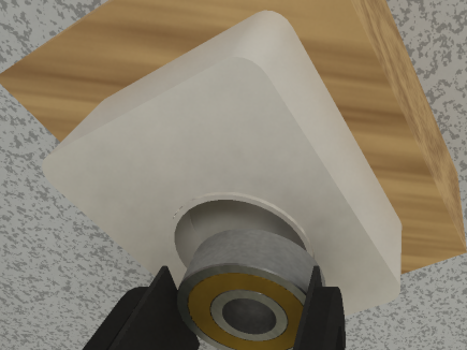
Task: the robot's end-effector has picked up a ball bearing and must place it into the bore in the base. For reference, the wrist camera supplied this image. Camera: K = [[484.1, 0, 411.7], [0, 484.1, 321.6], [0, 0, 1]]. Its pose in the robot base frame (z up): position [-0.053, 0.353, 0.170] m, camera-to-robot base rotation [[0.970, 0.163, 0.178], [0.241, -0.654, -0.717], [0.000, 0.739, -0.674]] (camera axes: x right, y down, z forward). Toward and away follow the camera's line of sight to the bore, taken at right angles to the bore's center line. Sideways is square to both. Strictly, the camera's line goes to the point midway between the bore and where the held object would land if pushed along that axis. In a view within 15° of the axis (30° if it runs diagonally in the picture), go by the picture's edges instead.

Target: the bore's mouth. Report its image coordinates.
[243, 255]
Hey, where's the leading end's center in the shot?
[260, 281]
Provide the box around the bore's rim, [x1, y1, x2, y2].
[174, 199, 308, 301]
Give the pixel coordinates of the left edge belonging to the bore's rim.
[174, 231]
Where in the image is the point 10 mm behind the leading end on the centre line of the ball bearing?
[251, 311]
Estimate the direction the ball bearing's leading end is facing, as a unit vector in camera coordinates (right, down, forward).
[0.00, -0.74, 0.67]
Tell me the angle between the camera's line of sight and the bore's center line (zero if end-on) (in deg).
43.4
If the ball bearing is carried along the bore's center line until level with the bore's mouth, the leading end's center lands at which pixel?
[266, 263]
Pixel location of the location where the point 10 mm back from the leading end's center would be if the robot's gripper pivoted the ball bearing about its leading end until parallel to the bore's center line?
[251, 311]
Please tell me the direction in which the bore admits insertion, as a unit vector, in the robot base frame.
[0.00, 0.00, -1.00]
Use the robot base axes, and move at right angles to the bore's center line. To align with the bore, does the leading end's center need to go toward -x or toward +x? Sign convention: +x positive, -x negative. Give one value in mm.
-6
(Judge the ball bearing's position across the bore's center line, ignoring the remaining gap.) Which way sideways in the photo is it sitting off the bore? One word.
right
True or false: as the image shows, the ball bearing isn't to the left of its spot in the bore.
True
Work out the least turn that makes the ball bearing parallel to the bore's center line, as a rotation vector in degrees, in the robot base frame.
[0, 0, 0]
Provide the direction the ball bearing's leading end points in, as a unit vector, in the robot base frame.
[0.00, 0.00, -1.00]
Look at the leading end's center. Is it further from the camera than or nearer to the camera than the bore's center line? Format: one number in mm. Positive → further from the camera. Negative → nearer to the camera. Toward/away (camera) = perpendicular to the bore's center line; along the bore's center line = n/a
0
